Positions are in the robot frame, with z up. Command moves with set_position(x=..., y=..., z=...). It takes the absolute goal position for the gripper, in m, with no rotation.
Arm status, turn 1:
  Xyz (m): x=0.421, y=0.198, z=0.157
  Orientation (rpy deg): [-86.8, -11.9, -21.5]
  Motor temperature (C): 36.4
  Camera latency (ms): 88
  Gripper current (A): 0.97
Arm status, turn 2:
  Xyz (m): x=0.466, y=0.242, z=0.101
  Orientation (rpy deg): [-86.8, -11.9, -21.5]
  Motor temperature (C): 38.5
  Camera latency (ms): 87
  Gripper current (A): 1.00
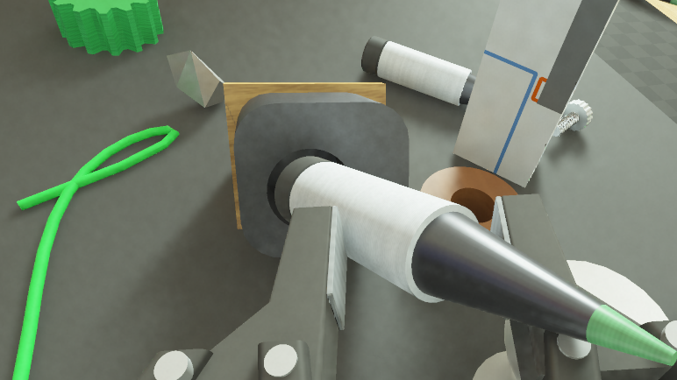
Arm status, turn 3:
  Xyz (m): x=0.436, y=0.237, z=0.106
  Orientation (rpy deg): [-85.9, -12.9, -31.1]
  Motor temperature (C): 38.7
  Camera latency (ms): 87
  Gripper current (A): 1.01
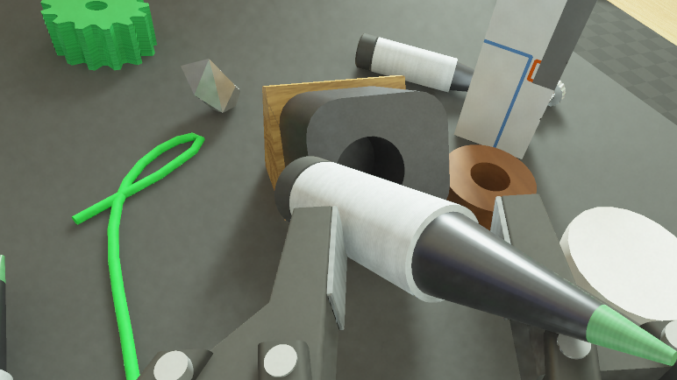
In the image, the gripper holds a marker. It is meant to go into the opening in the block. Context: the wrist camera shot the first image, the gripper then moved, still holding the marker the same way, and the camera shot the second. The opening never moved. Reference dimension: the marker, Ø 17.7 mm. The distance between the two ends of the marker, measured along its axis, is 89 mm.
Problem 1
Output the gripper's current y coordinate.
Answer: 0.237 m
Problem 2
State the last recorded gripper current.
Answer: 1.01 A
